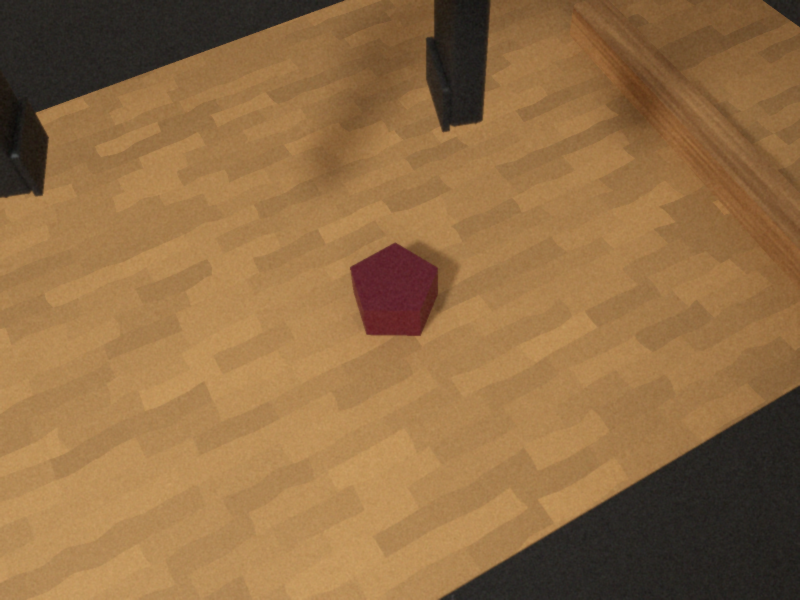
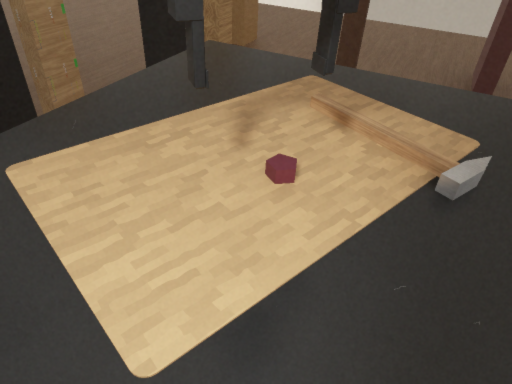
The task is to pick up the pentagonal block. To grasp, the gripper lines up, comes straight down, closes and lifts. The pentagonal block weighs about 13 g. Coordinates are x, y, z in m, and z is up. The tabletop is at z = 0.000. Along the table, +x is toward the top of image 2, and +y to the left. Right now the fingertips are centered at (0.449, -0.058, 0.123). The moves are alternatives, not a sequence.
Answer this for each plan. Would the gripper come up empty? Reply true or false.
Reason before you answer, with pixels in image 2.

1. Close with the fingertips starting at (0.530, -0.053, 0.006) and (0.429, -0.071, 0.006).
Open fingertips: (253, 148) and (270, 202)
Their height above the table: 0.006 m
Way in: clear.
The fingers overlap it by 0.012 m from their tips.
They meet a corner or a slope.
That's too steep for friction to hold.
Answer: true

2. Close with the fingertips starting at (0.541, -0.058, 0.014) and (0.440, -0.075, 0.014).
Open fingertips: (256, 138) and (275, 189)
Their height above the table: 0.014 m
Way in: clear.
The fingers overlap it by 0.004 m from their tips.
Width at the pads: 0.025 m
Once gripped, the pads press on it about 20° from head-on.
Weight: about 13 g
Center of mass: (282, 169), 0.012 m horizontally from the middle of where it's gripped
The pads can hold that.
Answer: false

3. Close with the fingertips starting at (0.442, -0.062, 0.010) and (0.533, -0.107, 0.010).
Open fingertips: (261, 191) and (297, 146)
Their height above the table: 0.010 m
Way in: clear.
The fingers overlap it by 0.008 m from their tips.
Width at the pads: 0.032 m
Once gripped, the pads press on it head-on.
Weight: about 13 g
Center of mass: (282, 169), 0.002 m horizontally from the middle of where it's gripped
The pads can hold that.
Answer: false

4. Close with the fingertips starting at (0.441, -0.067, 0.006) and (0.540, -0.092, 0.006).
Open fingertips: (266, 194) and (285, 145)
Their height above the table: 0.006 m
Way in: clear.
The fingers overlap it by 0.012 m from their tips.
Width at the pads: 0.034 m
Once gripped, the pads press on it head-on.
Weight: about 13 g
Center of mass: (282, 169), 0.007 m horizontally from the middle of where it's gripped
The pads can hold that.
Answer: false

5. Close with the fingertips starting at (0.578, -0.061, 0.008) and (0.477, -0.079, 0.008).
Open fingertips: (259, 129) and (276, 173)
Their height above the table: 0.008 m
Way in: a finger hits the pentagonal block at (271, 166).
Answer: true
